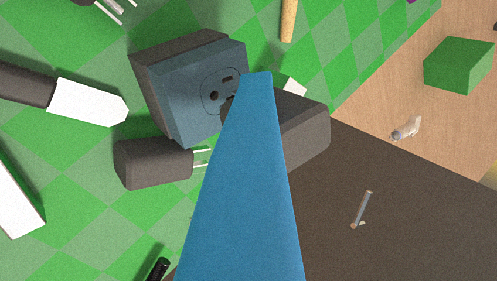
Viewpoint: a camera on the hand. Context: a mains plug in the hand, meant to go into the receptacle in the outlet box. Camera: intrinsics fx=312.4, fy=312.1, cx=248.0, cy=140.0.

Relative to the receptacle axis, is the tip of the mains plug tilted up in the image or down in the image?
down

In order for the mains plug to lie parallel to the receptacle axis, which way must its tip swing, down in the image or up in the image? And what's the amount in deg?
up, 2°

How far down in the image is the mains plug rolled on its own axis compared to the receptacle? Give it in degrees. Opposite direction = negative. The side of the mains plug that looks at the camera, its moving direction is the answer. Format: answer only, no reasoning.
-1

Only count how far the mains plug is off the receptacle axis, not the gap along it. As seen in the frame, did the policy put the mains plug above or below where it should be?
Below

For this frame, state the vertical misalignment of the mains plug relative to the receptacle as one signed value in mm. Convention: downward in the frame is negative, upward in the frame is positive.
-3.9 mm

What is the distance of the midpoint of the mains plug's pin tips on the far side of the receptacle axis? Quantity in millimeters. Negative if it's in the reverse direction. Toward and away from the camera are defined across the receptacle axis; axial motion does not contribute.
+2.3

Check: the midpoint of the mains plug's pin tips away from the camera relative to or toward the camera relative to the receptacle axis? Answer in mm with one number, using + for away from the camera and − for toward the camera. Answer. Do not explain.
+2.3

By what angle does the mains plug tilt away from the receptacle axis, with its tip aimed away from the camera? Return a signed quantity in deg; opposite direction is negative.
+2
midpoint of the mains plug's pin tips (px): (230, 103)
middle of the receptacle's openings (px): (222, 91)
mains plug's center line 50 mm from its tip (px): (285, 131)
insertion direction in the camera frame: [-0.57, -0.40, 0.72]
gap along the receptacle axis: 9.4 mm
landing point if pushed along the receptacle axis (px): (222, 99)
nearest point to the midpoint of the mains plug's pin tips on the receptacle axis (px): (231, 96)
